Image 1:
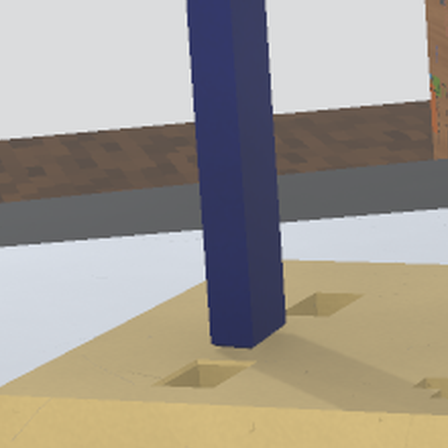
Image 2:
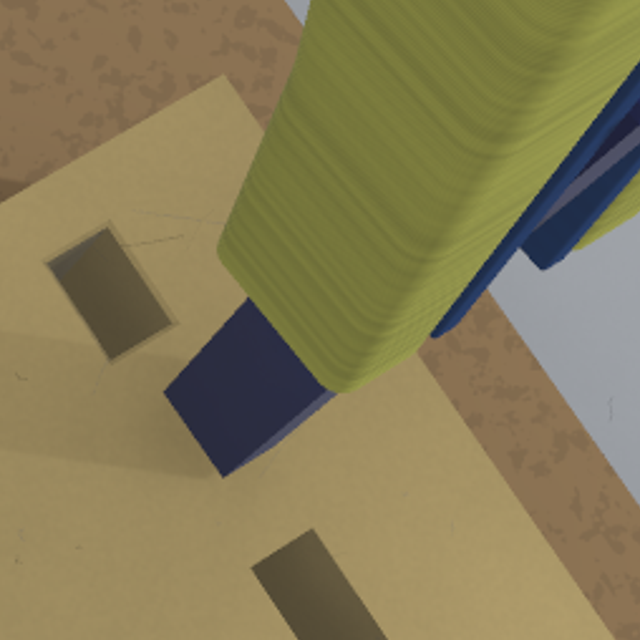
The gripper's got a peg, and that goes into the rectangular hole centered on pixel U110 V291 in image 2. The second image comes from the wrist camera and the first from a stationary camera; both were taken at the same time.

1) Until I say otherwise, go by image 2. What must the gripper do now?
Swing the peg's rear end 3° to the right, pivoting on its tip. Move the peg 10.1 mm to the left and 13.5 mm toward the top of the picture. Then slide it straight in.
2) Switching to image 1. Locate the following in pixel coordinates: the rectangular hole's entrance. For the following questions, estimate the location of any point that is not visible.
(204, 373)
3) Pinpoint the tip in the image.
(249, 336)
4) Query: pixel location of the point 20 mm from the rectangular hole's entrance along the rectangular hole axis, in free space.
(193, 222)
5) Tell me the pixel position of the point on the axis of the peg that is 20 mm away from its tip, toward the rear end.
(239, 194)
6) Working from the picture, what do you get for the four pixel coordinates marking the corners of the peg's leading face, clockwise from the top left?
(216, 346), (246, 324), (281, 327), (252, 349)
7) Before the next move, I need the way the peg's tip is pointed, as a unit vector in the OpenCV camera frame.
[0.02, 0.96, 0.27]
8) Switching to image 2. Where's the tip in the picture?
(216, 420)
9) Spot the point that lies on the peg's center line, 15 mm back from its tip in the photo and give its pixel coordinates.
(259, 379)
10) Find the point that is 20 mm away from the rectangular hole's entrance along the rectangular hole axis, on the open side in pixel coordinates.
(171, 230)
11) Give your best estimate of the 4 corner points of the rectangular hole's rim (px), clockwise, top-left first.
(47, 261), (108, 225), (173, 322), (112, 359)
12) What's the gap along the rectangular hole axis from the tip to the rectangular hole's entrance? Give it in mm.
0.5 mm
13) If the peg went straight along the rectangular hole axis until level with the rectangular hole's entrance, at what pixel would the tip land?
(214, 421)
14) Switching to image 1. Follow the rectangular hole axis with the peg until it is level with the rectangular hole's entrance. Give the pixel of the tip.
(249, 340)
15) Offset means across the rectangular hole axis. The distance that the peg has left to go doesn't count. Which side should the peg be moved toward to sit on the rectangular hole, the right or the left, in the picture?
left
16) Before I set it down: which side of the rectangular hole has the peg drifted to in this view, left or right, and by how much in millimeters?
Right, 6.2 millimeters
